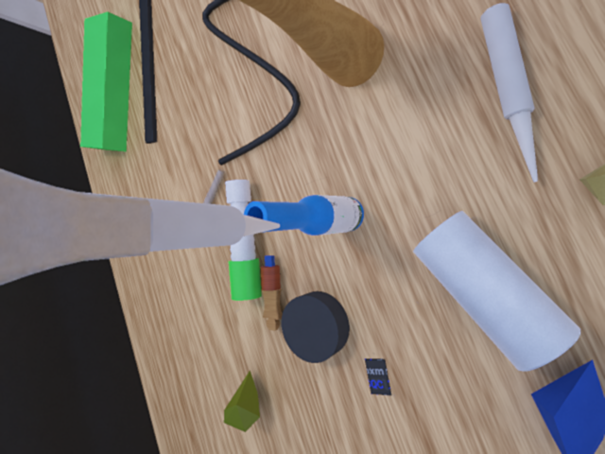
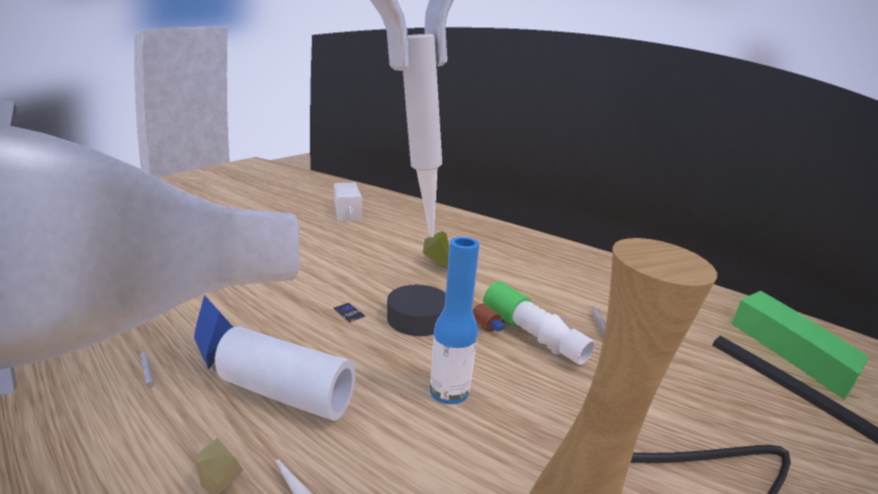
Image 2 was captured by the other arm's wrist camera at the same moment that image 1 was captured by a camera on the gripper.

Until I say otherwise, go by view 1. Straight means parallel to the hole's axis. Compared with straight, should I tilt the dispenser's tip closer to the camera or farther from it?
Closer to the camera.
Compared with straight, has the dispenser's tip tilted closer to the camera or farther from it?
Farther from the camera.
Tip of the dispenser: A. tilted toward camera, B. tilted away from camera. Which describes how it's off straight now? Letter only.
B
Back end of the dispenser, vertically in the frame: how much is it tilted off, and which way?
2°, up
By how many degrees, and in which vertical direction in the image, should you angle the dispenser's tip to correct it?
2° up
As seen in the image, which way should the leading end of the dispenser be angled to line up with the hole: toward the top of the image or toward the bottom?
top
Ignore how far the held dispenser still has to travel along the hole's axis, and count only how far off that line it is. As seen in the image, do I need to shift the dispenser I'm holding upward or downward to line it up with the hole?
upward
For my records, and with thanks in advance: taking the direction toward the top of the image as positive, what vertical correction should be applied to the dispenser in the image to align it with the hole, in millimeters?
+4.9 mm
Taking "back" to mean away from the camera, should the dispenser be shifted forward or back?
back
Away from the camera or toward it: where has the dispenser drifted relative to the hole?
Toward it
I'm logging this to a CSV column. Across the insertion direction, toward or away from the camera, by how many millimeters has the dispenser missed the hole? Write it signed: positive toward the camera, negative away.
18.5
